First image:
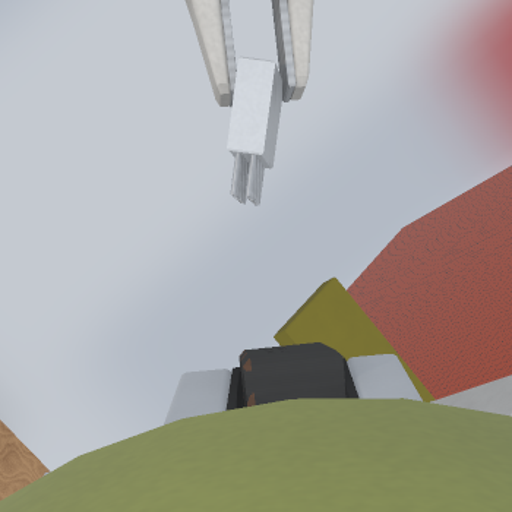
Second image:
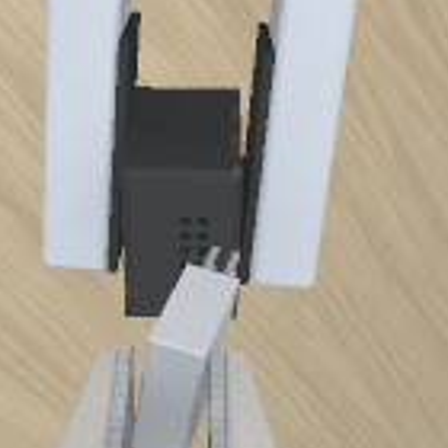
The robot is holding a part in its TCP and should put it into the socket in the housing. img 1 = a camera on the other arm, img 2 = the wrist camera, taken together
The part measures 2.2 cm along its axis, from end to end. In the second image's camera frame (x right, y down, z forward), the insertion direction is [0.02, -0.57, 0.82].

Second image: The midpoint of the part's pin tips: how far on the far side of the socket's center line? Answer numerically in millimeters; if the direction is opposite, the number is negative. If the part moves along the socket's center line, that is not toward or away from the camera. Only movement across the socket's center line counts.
-11
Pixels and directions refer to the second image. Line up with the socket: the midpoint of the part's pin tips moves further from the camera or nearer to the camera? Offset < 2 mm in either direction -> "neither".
further
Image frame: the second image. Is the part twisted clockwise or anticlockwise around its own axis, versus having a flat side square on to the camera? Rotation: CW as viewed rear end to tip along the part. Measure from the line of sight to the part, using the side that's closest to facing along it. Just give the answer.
anticlockwise
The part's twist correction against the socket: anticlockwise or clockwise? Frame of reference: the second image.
The twist correction is anticlockwise.
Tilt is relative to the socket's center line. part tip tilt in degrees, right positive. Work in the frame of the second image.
14
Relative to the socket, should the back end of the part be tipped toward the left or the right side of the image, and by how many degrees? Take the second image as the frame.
Toward the right side, 14 degrees
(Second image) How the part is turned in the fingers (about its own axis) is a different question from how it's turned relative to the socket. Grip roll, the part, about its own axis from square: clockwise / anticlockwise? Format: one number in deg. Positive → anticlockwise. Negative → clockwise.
-9
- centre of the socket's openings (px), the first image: (276, 350)
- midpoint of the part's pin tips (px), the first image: (245, 200)
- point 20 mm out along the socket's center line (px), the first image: (264, 242)
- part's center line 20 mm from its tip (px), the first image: (261, 81)
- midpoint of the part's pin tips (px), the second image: (216, 295)
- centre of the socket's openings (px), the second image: (193, 259)
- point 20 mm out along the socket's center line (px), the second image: (190, 336)
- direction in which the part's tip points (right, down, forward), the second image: [0.26, -0.55, 0.79]
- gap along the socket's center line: 27 mm
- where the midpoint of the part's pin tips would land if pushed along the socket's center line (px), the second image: (217, 191)
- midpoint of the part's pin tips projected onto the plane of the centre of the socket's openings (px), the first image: (262, 356)
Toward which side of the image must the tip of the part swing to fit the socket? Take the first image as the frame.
Right
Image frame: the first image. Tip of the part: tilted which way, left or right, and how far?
14° to the left
